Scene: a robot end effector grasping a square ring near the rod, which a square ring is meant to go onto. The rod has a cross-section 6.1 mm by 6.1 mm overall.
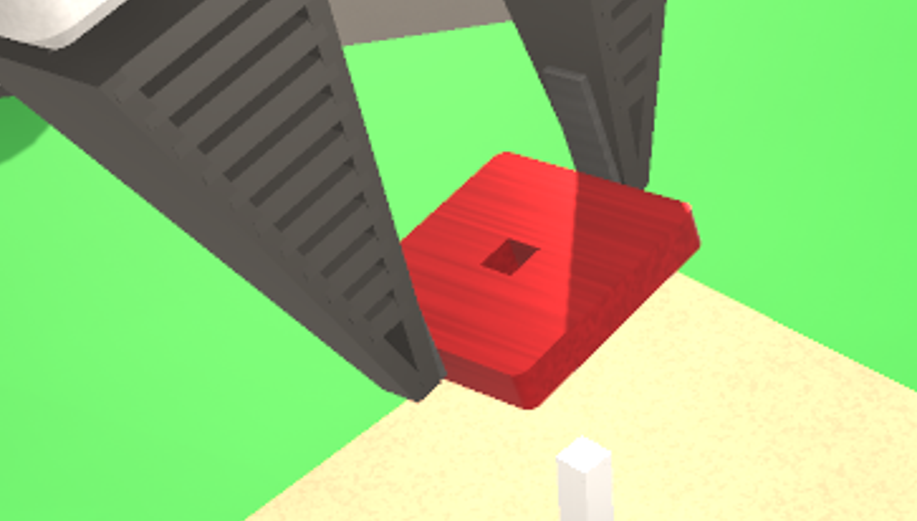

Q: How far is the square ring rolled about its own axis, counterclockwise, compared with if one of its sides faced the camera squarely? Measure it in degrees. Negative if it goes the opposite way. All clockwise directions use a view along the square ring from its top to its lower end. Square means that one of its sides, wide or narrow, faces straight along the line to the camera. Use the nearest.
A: 36

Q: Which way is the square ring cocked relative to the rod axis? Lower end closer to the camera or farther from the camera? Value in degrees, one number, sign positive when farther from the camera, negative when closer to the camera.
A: -1

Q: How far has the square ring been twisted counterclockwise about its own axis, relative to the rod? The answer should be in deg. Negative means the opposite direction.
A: 1

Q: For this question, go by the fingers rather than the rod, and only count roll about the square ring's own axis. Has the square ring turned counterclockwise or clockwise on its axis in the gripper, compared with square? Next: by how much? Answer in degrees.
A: 0°

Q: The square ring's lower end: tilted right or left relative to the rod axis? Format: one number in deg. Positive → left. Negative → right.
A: -14

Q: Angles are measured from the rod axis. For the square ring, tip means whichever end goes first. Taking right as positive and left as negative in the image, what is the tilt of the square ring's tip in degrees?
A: 14°

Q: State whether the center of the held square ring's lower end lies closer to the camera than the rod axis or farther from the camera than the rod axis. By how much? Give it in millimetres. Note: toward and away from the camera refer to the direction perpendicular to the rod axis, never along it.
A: 7.2 mm farther

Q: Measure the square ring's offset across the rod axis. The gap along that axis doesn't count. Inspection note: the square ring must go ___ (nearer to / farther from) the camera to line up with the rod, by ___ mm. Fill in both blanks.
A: Nearer to, 7.2 mm

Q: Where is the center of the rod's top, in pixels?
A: (583,454)

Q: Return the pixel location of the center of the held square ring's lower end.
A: (523,293)

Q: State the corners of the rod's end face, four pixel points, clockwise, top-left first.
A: (556,456), (581,435), (611,452), (585,473)

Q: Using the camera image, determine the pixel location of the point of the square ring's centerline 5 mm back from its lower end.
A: (513,266)

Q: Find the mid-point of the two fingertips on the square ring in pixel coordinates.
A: (518,284)

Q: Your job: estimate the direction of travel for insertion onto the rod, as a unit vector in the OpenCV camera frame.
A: [0.04, 0.69, 0.73]

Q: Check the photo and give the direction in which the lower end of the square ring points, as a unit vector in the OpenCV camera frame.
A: [0.28, 0.67, 0.69]

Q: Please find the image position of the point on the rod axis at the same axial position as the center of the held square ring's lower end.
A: (577,320)

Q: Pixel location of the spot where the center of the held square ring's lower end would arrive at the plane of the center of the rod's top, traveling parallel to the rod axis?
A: (532,426)
